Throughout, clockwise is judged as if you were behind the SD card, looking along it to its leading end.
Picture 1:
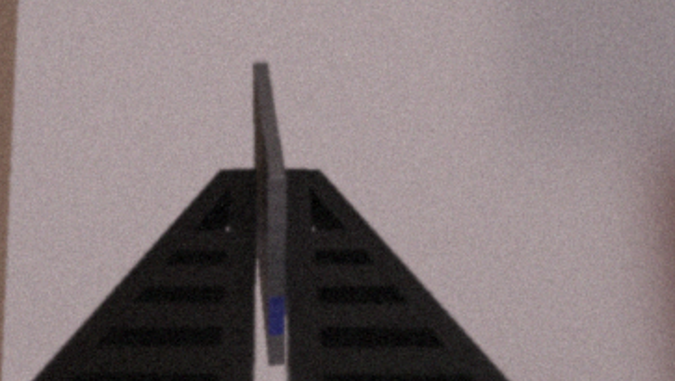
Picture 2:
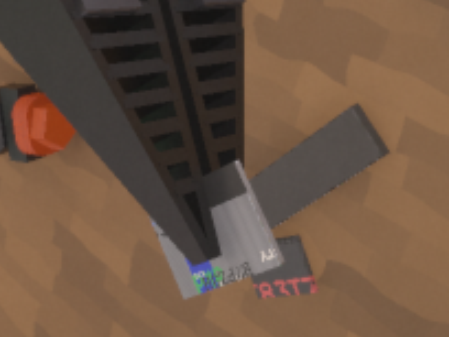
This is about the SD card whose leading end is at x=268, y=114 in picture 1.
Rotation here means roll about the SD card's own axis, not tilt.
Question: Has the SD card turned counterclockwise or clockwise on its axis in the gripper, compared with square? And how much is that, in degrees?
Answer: 5° clockwise
